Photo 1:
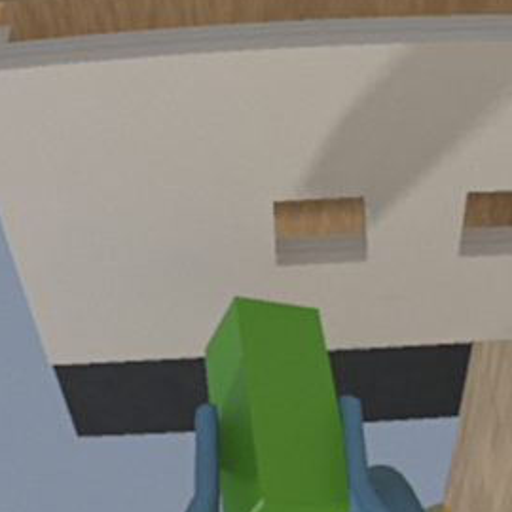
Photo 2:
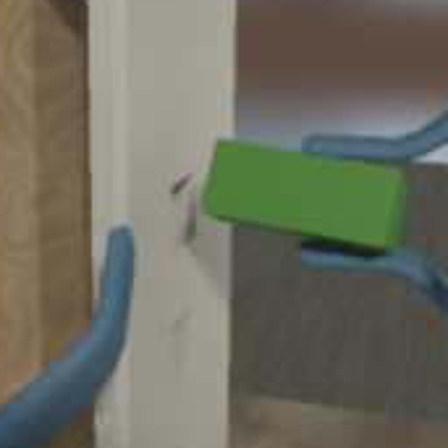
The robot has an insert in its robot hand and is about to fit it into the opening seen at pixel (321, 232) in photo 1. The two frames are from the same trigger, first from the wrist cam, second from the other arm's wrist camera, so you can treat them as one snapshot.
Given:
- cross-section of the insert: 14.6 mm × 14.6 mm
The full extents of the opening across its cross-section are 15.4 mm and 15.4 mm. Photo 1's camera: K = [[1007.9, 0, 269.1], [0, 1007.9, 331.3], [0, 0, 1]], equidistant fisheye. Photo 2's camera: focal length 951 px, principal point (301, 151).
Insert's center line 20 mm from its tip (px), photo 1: (275, 430)
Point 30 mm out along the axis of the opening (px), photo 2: (321, 226)
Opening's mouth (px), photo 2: (184, 213)
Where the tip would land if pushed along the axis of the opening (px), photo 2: (167, 175)
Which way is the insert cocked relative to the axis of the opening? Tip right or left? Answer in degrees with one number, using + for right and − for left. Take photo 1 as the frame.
-4.8
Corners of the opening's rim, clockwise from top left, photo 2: (171, 187), (195, 169), (195, 236), (171, 258)
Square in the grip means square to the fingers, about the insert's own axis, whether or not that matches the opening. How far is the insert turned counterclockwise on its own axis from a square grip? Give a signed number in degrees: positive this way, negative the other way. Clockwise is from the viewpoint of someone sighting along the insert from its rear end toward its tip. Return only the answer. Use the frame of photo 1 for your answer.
-24.3
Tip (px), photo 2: (217, 180)
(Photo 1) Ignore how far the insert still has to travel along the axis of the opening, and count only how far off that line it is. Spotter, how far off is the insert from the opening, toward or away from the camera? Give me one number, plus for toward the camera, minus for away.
-10 mm
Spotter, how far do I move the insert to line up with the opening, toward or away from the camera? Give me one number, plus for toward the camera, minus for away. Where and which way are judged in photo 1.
+10 mm
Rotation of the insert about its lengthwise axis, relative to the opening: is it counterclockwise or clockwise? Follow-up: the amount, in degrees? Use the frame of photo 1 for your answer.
24.2° clockwise
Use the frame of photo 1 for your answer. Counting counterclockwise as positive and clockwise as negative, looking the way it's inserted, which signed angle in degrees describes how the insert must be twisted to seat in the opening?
24.2°
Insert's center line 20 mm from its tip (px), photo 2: (314, 198)
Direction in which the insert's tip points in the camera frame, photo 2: [-0.96, -0.17, 0.22]
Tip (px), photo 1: (260, 326)
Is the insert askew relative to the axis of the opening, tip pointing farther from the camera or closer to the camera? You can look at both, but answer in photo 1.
Closer
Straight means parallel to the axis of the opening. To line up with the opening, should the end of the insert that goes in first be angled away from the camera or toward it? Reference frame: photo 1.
away
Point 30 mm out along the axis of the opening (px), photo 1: (336, 381)
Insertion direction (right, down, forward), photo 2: [-0.98, -0.08, 0.20]
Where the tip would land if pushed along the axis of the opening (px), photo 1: (258, 279)
